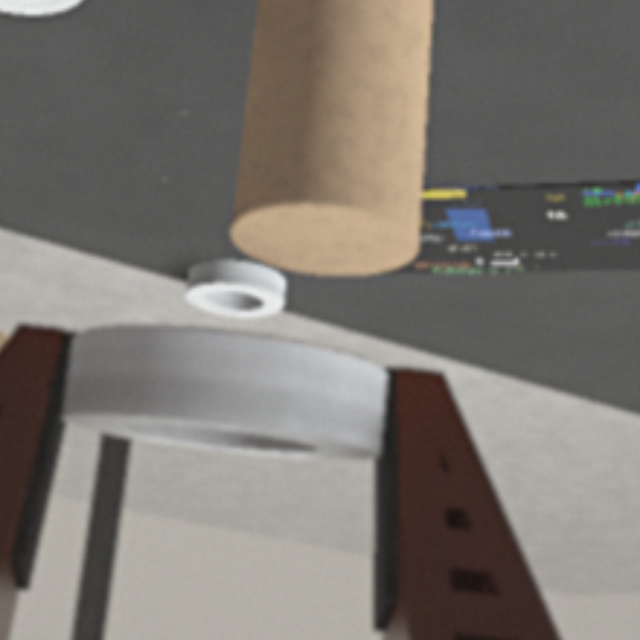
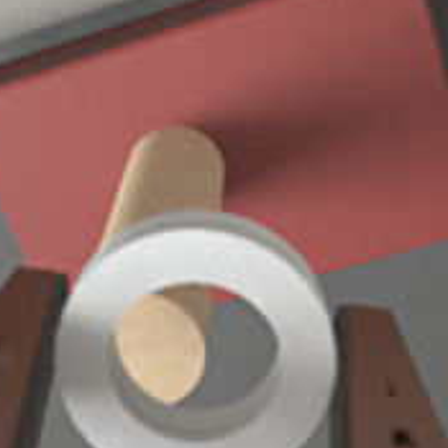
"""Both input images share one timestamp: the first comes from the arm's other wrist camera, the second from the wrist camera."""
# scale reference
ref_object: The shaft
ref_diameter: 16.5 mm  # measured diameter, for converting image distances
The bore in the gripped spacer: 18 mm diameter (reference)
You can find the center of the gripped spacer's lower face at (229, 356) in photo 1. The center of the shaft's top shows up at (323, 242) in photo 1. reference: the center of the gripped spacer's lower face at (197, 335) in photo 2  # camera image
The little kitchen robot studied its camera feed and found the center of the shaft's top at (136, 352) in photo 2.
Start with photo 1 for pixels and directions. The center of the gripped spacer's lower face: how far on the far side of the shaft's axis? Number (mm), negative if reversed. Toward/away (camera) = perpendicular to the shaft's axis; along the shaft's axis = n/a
8
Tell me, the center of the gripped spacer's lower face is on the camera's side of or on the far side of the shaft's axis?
Far side
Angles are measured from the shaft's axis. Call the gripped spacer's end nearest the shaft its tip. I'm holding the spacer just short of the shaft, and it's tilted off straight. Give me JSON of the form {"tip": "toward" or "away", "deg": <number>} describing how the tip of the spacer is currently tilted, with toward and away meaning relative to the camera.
{"tip": "toward", "deg": 7}
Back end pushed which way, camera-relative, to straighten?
Toward the camera.
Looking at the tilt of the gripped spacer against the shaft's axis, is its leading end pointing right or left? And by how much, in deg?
0°
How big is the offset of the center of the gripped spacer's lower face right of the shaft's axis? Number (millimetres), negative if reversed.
-7
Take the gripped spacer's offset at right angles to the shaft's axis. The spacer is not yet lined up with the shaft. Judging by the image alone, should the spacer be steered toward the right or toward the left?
Toward the right
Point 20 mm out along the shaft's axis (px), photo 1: (304, 467)
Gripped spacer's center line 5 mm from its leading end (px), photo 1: (223, 410)
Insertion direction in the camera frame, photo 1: [0.11, -0.93, 0.35]
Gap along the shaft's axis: 9 mm
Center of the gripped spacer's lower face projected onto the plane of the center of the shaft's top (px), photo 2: (202, 297)
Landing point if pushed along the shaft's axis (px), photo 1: (240, 266)
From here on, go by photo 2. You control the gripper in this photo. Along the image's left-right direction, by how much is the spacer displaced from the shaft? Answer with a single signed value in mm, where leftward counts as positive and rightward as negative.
-7 mm
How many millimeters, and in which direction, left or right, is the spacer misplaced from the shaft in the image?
7 mm, right
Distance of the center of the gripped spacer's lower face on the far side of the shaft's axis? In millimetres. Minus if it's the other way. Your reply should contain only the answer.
-9
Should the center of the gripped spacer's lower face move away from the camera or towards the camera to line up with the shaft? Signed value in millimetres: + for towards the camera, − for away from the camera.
-9
